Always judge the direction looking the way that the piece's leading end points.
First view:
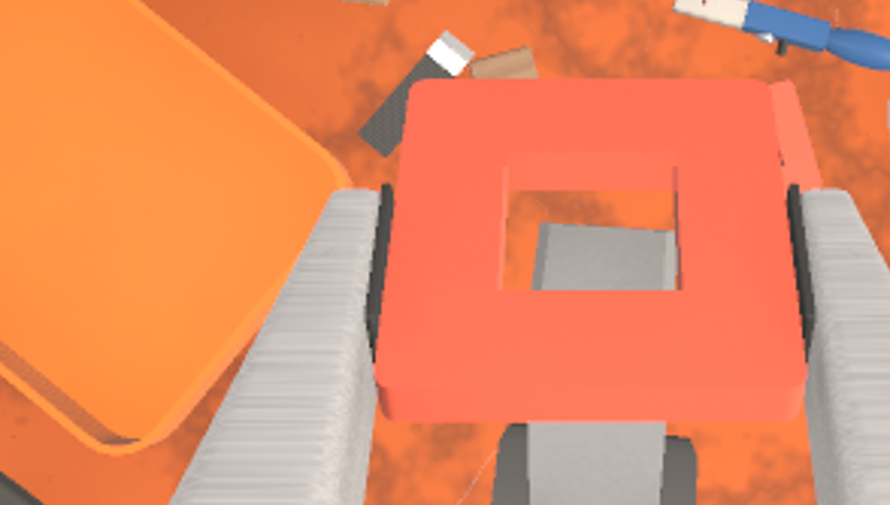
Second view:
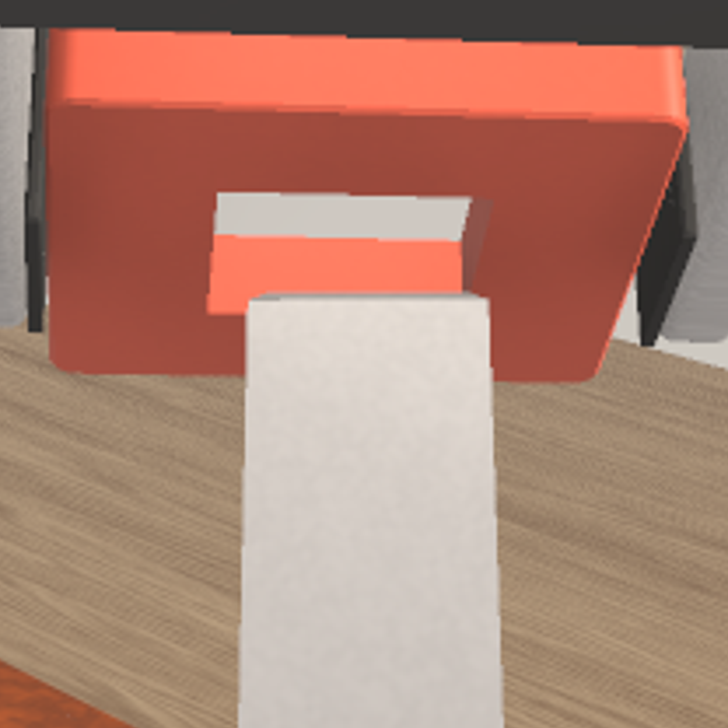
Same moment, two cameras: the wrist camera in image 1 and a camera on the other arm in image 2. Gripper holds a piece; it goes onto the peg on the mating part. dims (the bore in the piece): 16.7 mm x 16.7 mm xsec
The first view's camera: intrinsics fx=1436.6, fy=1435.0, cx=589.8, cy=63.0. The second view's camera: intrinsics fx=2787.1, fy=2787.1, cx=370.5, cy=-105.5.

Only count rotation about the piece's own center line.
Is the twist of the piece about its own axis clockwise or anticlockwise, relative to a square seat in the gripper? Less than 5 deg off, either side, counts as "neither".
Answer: neither
